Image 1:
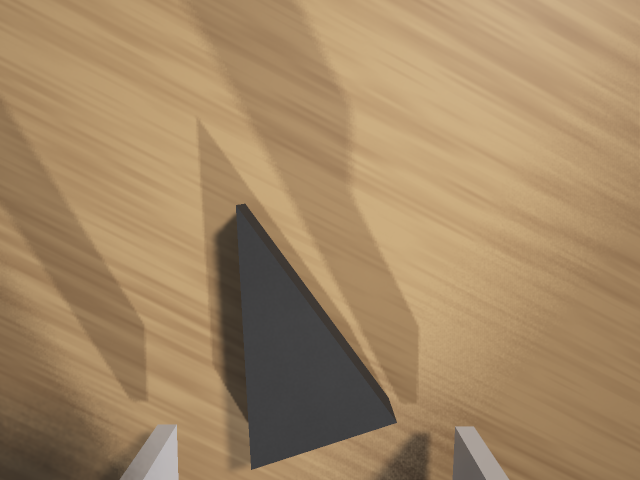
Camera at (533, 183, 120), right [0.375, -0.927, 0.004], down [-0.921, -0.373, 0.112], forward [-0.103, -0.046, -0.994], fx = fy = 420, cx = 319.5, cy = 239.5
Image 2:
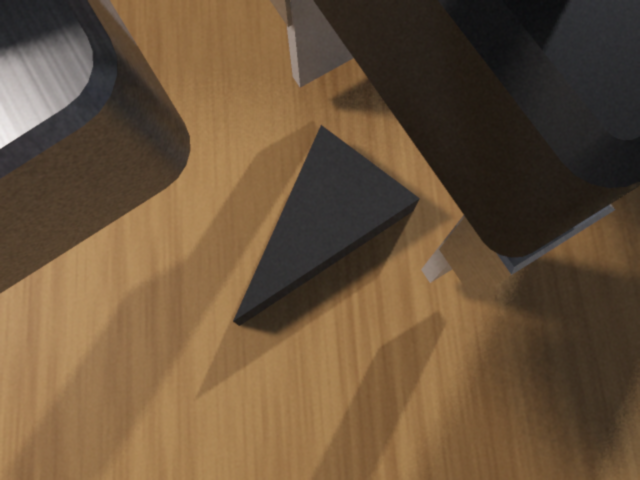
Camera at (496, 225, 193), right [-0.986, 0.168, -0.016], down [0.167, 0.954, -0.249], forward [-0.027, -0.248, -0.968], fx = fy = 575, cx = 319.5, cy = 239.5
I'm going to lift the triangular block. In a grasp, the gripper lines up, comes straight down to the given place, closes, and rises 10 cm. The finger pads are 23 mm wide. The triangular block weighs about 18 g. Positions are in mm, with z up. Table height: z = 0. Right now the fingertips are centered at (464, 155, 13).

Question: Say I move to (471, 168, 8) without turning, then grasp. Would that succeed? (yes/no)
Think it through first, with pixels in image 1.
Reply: Open fingertips: (151, 415) and (417, 417)
Their height above the table: 8 mm
Way in: clear.
The fingers overlap it by 6 mm from their tips.
Width at the pads: 40 mm
Once gripped, the pads press on it head-on.
Weight: about 18 g
Center of mass: (297, 359), 16 mm horizontally from the middle of where it's gripped
The pads can hold that.
Answer: yes
